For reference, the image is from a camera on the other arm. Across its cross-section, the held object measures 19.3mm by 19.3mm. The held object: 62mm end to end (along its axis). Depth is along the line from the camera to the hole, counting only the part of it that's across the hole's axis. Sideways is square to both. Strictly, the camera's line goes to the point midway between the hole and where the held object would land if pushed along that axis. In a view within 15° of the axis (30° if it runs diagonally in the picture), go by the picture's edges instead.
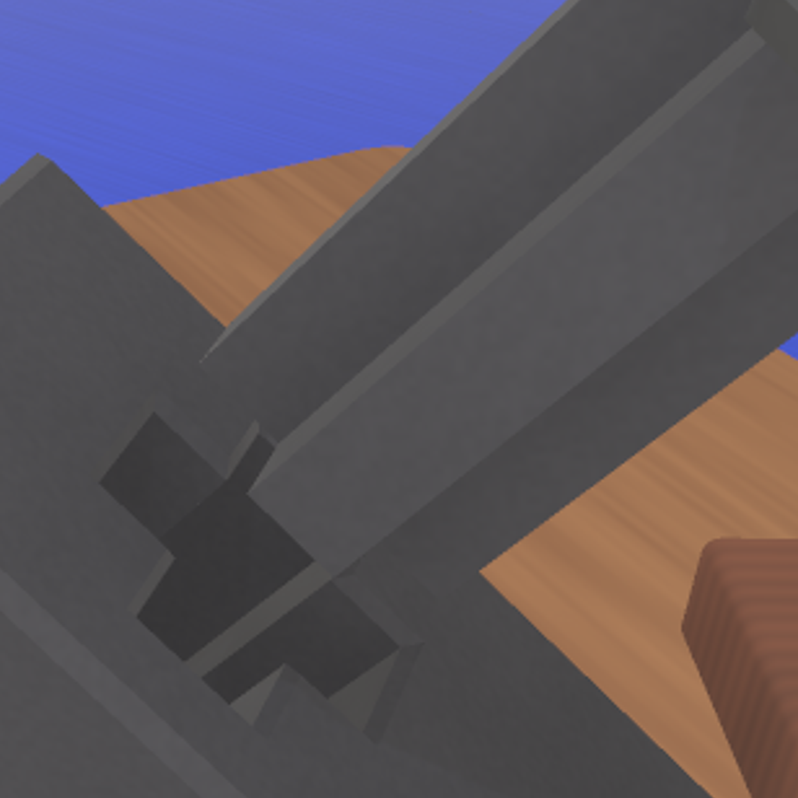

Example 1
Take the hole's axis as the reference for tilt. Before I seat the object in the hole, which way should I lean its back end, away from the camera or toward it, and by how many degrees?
Toward the camera, by 5.1 degrees.

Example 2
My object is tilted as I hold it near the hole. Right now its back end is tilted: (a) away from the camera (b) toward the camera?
a

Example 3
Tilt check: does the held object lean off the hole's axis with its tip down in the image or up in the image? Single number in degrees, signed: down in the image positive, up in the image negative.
0.9

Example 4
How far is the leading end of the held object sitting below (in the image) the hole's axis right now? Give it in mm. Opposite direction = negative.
-2.2

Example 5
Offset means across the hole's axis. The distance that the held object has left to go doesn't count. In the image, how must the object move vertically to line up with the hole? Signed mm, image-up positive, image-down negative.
-2.2 mm

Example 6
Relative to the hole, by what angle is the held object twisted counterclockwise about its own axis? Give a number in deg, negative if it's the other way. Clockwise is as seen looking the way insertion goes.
-0.8

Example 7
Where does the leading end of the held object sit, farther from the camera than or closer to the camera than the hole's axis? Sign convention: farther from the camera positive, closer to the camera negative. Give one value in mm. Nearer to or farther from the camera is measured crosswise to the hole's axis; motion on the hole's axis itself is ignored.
-0.4

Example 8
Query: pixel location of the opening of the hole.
(264, 562)

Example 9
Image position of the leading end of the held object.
(333, 458)

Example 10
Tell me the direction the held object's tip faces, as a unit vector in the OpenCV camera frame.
[-0.60, 0.56, 0.57]

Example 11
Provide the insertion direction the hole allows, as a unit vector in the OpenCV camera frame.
[-0.57, 0.52, 0.64]

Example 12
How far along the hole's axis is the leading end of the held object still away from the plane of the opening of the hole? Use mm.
8.8 mm

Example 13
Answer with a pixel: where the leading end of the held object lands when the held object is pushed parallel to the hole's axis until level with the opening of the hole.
(238, 536)

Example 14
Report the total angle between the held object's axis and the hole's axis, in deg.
5.1 degrees
